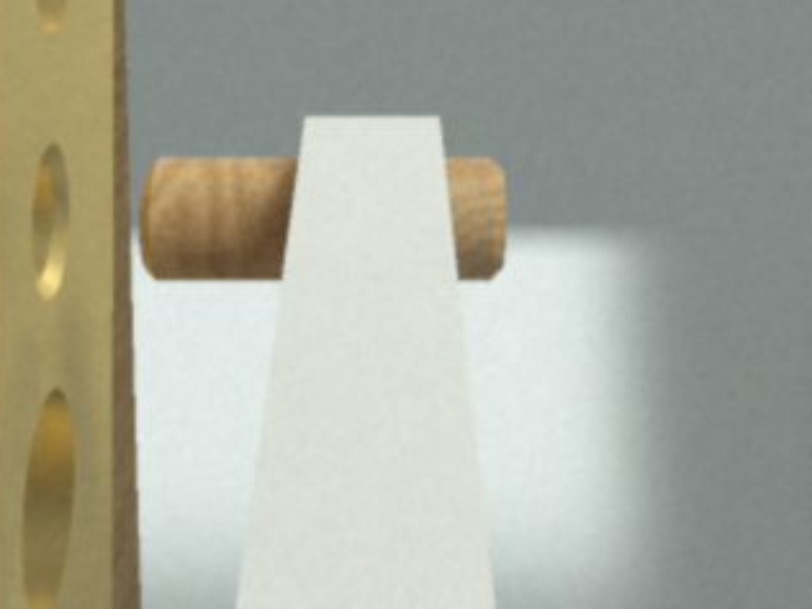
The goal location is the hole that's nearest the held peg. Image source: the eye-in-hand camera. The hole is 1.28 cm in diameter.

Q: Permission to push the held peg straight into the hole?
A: Yes. It's lined up and straight, so slide it straight in.
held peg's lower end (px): (147, 219)
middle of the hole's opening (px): (51, 220)
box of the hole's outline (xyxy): [35, 156, 65, 285]
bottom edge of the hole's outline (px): (49, 285)
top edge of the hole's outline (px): (53, 156)
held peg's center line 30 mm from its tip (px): (446, 219)
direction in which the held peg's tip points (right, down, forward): [-1.00, 0.00, -0.01]
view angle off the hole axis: 77°
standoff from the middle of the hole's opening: 9.6 mm
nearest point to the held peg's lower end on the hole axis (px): (147, 220)
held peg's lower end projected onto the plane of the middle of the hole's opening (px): (51, 219)
